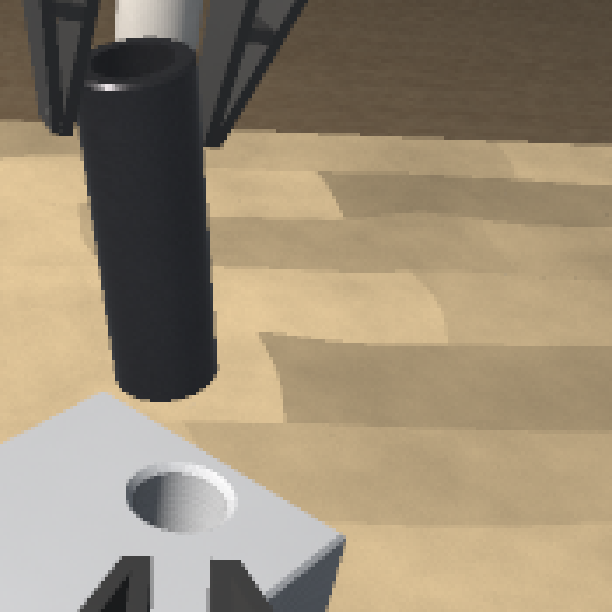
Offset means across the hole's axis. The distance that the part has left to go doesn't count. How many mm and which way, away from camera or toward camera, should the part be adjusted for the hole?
5.2 mm away from the camera.
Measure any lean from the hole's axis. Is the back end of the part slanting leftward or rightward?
It slants leftward.
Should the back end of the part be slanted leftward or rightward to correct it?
It should be slanted rightward.
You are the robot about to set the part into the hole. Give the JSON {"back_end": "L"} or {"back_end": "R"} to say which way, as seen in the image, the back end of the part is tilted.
{"back_end": "L"}
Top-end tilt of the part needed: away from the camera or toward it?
The top end needs tilting 3.6° away from the camera.
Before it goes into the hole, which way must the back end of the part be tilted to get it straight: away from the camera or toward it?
The back end must be tilted 3.6° away from the camera.
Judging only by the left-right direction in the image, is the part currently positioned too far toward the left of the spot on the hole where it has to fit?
Yes
